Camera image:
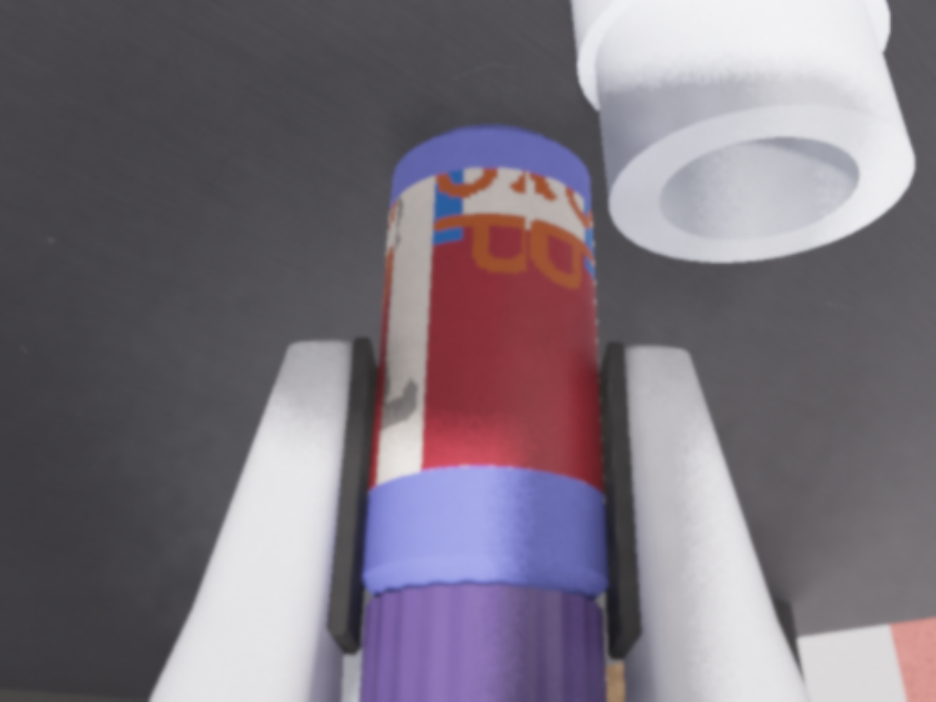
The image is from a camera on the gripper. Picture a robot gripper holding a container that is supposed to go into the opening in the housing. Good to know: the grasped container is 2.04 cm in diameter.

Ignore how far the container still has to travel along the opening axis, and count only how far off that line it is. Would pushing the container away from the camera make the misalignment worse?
No

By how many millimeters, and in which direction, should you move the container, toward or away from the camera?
14.1 mm away from the camera

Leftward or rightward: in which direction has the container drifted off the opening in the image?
Leftward

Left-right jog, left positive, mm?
-28.2 mm

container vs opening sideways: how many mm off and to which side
28.2 mm, left

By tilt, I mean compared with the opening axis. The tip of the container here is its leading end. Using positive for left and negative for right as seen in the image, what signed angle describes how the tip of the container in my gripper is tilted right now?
-2°

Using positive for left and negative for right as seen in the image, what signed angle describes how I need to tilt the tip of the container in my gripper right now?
2°

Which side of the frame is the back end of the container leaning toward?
Left
